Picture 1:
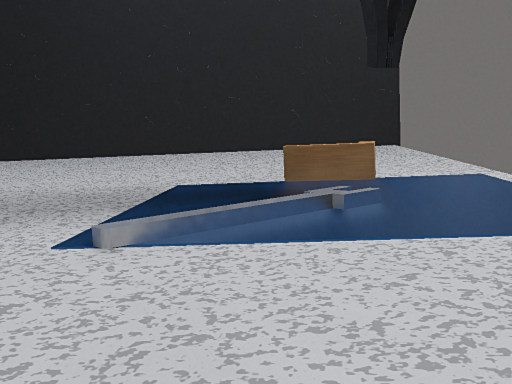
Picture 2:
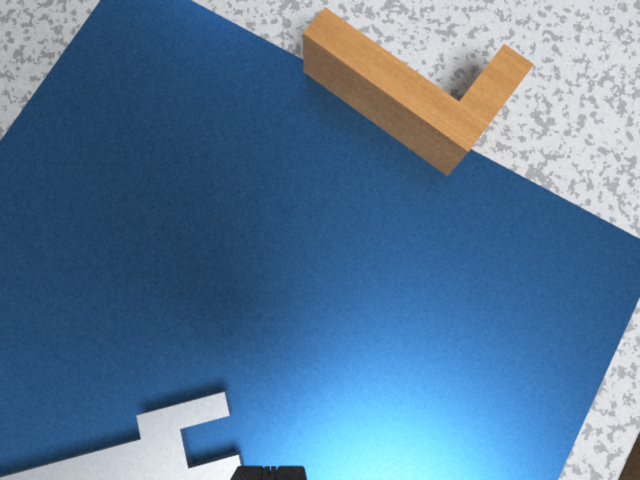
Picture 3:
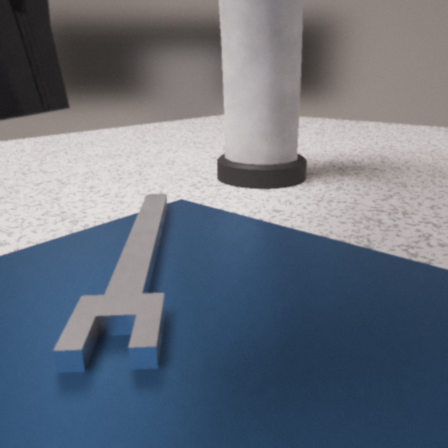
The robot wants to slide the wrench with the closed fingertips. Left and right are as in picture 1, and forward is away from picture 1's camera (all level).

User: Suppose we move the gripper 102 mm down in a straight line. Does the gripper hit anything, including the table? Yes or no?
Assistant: Yes
